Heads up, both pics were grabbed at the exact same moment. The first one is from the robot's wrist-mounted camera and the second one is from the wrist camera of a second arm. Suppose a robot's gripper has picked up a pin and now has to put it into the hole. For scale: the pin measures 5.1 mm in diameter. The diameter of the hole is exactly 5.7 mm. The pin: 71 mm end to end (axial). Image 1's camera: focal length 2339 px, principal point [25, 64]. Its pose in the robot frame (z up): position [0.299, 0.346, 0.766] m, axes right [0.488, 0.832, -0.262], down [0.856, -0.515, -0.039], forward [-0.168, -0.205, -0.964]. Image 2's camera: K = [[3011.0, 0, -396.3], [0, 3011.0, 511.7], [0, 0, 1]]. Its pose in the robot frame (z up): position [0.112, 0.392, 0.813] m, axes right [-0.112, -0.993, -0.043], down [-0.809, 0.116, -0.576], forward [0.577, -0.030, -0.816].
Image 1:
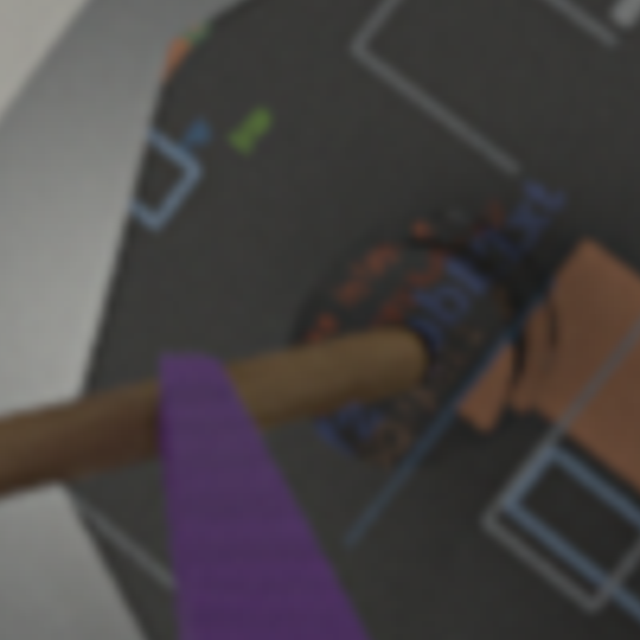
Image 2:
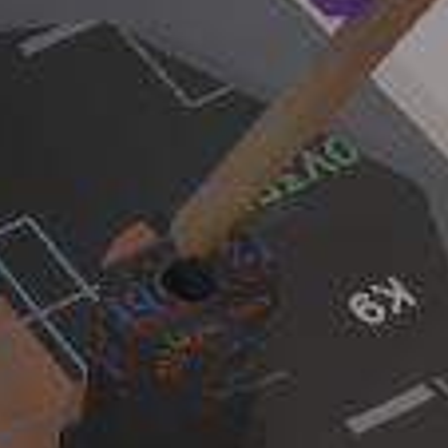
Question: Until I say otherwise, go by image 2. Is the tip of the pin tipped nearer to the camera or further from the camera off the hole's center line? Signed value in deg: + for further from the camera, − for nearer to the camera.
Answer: +1
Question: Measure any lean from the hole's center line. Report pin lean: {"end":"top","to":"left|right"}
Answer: {"end":"top","to":"right"}
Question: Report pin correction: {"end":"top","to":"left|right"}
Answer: {"end":"top","to":"left"}
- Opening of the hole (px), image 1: [398, 357]
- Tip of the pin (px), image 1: [396, 359]
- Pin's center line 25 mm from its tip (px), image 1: [228, 401]
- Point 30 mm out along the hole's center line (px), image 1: [351, 393]
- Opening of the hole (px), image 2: [190, 279]
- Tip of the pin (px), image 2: [192, 233]
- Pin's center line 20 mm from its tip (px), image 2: [292, 120]
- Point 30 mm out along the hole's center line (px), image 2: [227, 76]
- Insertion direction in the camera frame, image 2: [0.04, 0.58, 0.82]
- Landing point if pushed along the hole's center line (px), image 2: [183, 281]
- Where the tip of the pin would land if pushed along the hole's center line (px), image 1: [406, 352]
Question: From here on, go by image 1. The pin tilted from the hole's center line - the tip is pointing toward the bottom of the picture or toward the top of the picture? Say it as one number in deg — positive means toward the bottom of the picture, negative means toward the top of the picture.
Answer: -3
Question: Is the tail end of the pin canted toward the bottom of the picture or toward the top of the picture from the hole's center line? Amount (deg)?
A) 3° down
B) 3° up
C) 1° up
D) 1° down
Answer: A
